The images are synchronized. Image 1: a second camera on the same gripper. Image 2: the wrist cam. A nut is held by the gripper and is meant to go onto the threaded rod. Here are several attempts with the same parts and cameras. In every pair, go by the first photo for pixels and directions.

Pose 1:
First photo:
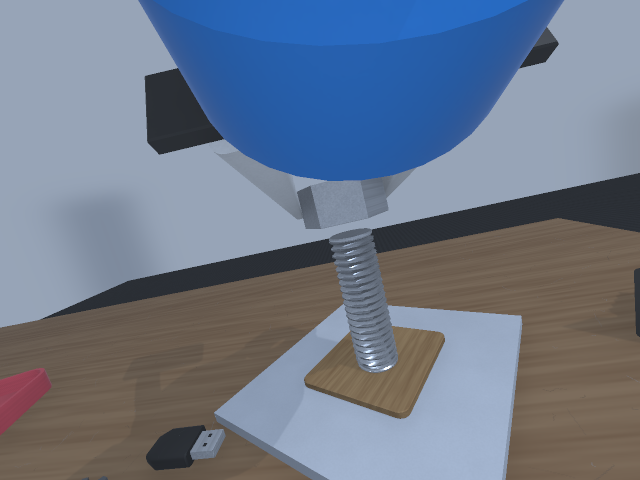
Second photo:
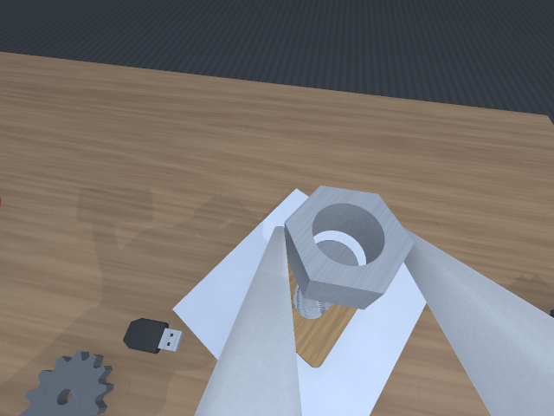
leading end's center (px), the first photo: [346, 220]
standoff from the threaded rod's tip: 7 mm

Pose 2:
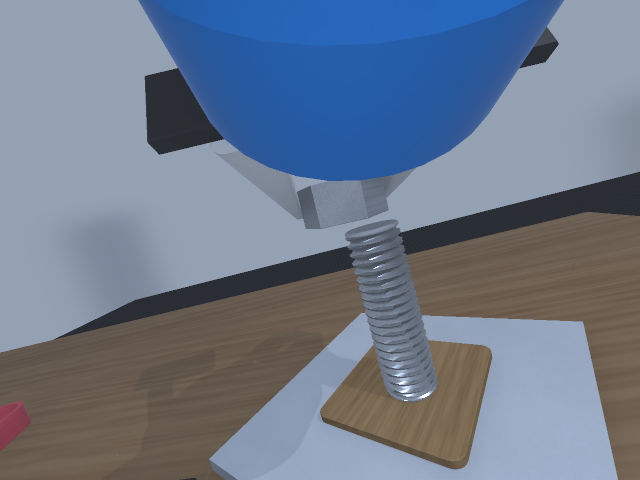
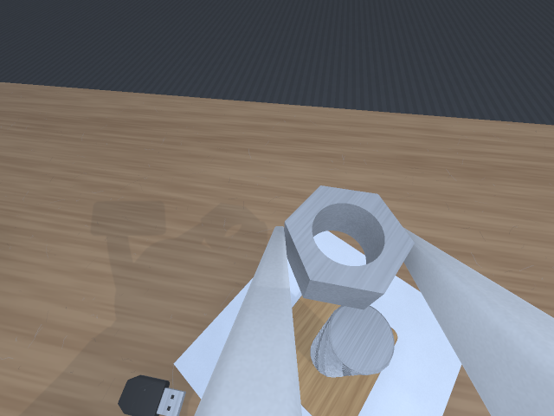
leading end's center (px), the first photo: [346, 220]
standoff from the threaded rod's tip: 3 mm

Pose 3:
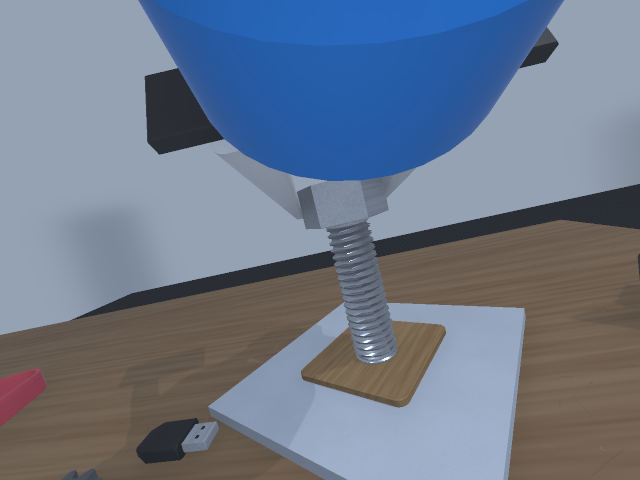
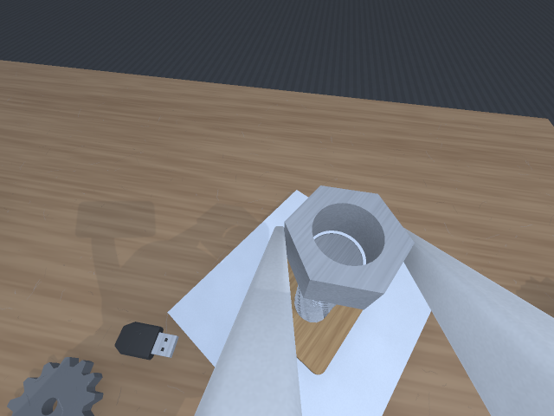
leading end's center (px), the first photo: [346, 220]
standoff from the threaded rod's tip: 0 mm

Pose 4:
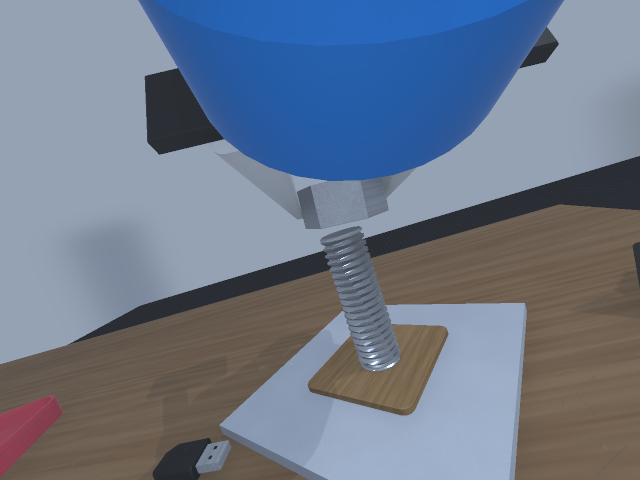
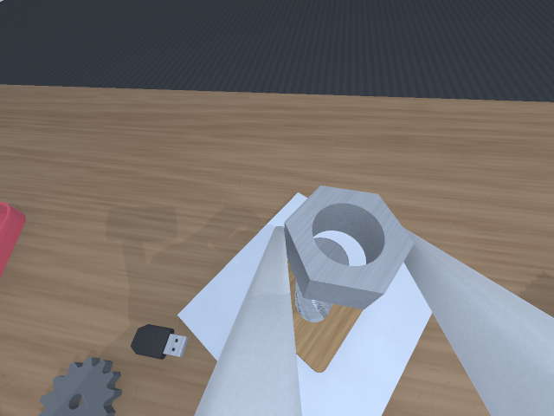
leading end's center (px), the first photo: [346, 220]
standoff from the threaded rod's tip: 5 mm
